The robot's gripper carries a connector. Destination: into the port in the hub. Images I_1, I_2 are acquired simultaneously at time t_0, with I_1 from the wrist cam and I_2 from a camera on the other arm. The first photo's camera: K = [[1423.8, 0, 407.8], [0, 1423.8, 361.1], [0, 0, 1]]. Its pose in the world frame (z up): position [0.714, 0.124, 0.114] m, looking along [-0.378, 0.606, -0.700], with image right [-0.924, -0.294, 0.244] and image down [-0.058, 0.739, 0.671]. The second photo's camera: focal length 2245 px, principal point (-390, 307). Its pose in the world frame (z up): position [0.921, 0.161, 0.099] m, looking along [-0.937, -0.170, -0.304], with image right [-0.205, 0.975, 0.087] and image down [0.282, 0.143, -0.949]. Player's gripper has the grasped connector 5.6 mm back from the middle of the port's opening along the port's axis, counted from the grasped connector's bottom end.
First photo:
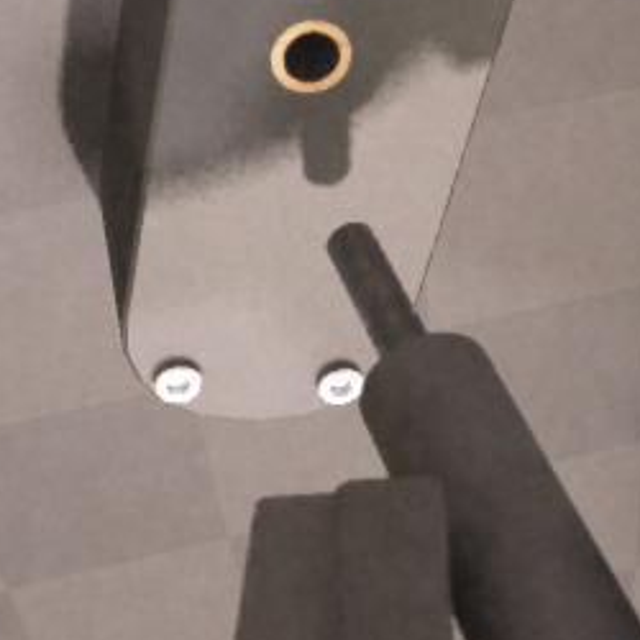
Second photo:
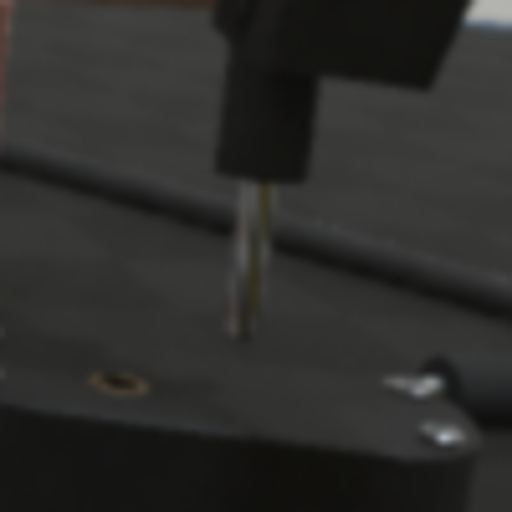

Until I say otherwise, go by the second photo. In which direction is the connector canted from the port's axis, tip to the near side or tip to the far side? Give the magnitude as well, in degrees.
Near side, 4.4°

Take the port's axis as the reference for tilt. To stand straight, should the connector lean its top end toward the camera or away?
toward

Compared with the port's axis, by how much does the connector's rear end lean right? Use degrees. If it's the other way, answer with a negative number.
-2.9

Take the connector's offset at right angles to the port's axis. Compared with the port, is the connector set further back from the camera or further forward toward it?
Further back

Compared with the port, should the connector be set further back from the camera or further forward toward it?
Further forward

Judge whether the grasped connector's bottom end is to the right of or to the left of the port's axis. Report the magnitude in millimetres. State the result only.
Right, 12 mm
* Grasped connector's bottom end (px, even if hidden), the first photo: (348, 238)
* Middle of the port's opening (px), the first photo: (311, 57)
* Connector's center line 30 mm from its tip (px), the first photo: (487, 507)
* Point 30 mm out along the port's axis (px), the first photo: (408, 314)
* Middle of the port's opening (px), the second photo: (118, 383)
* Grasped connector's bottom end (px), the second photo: (240, 337)
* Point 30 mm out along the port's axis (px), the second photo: (162, 116)
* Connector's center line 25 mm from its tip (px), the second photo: (268, 111)
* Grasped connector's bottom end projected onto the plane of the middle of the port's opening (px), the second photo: (231, 385)
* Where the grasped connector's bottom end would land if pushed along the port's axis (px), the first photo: (333, 196)
